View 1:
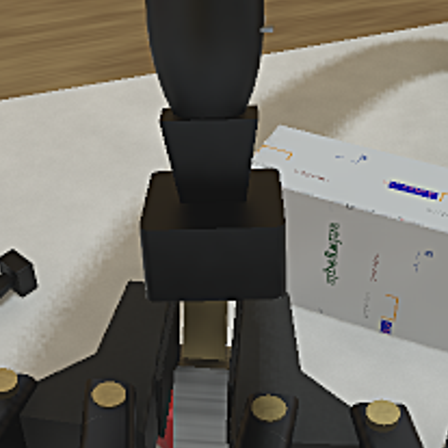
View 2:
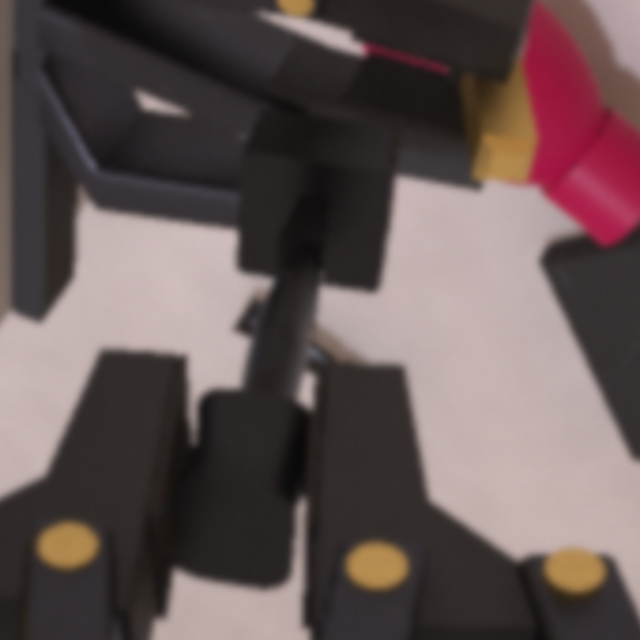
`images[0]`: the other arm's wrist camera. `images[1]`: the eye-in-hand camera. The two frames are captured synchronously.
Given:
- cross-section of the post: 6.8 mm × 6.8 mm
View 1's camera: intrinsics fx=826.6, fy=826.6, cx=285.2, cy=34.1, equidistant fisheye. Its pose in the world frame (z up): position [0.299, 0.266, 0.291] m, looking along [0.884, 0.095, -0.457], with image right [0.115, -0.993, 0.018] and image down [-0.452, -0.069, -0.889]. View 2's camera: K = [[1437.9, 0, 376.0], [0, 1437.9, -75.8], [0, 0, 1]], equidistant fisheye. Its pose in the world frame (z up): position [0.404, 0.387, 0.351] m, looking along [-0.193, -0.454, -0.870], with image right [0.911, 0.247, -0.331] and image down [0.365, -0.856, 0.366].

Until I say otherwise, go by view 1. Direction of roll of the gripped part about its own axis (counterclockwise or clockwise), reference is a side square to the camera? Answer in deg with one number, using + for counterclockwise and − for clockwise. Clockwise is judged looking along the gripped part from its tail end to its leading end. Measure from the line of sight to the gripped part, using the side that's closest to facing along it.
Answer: -3
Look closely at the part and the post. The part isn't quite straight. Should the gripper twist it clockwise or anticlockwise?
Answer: clockwise
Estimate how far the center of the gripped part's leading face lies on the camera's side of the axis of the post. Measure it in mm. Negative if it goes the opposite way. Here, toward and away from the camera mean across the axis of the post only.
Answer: 21.8
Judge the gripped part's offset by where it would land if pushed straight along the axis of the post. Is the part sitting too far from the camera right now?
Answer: No
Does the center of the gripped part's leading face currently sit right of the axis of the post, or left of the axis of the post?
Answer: right
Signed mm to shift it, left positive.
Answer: 1.3 mm
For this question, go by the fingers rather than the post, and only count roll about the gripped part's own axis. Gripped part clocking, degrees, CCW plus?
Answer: -3°
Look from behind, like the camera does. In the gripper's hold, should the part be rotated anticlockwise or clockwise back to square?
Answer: It should be rotated anticlockwise by 3 degrees.
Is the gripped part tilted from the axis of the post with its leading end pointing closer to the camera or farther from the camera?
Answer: farther
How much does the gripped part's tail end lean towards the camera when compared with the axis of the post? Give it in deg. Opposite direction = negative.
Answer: 8
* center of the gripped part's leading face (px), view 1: (217, 266)
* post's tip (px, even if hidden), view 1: (209, 224)
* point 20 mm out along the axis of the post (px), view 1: (214, 99)
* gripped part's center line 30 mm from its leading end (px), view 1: (206, 43)
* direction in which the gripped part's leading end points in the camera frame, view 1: [0.02, 0.97, 0.25]
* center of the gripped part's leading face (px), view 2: (324, 177)
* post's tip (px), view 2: (505, 166)
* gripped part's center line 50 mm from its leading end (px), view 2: (248, 468)
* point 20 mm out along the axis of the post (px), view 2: (523, 277)
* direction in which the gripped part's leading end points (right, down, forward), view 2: [0.11, -0.39, 0.92]
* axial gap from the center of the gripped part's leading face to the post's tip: 1.9 mm
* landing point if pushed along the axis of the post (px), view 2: (324, 167)
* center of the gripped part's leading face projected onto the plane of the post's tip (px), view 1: (217, 280)
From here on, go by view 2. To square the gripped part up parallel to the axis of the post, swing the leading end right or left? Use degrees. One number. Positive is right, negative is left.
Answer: -7
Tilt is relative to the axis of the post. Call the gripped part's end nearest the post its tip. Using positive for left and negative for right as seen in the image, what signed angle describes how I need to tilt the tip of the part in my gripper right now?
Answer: 7°
